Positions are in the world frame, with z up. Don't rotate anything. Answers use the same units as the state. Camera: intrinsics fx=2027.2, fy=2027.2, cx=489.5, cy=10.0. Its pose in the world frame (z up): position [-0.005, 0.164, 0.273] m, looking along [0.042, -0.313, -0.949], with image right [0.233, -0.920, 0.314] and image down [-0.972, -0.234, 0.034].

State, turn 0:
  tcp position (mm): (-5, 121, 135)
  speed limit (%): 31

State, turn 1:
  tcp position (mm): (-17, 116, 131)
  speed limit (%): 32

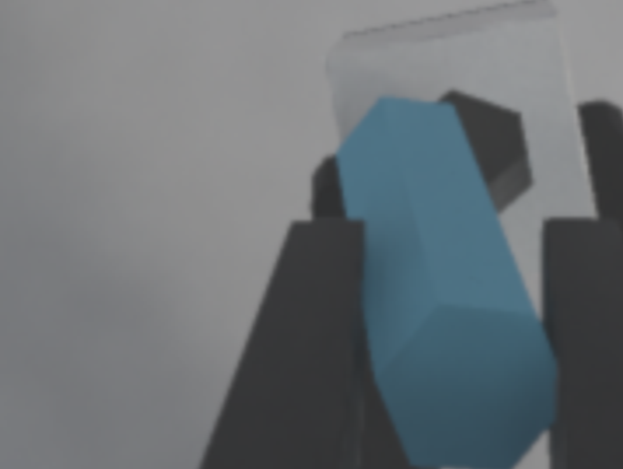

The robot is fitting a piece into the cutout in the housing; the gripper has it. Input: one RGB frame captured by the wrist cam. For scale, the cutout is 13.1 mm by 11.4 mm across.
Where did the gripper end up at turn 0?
(-5, 121, 135)
